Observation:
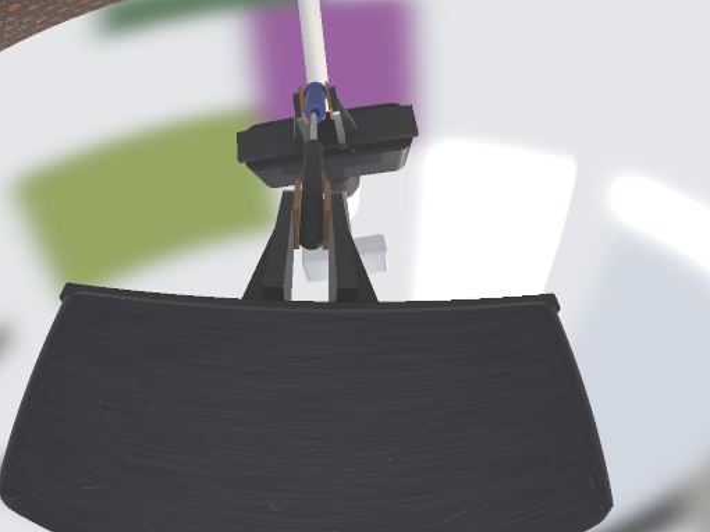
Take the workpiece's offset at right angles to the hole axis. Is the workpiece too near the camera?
Yes

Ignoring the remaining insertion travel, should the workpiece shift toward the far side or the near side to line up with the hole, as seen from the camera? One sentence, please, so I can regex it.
It should shift toward the far side.
